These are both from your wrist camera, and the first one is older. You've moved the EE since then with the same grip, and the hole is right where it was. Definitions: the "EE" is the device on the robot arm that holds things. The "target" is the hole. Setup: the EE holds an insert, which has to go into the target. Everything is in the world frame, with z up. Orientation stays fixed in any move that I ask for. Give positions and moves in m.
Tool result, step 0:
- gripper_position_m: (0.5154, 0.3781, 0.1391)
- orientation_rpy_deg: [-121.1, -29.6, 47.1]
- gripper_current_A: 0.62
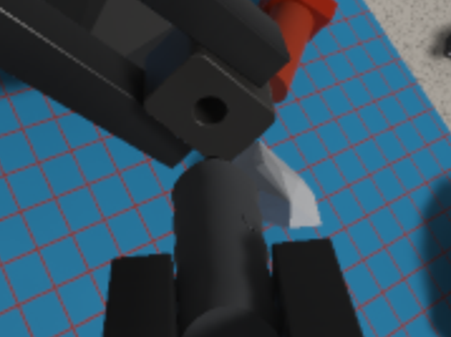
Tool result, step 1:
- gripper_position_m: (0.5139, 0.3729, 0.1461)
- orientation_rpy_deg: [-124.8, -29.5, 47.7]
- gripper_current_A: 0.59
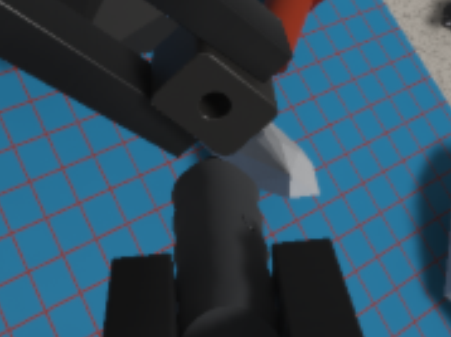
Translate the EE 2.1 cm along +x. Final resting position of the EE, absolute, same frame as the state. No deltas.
(0.5349, 0.3729, 0.1461)

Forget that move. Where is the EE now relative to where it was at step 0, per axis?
(-0.0015, -0.0052, 0.0070)
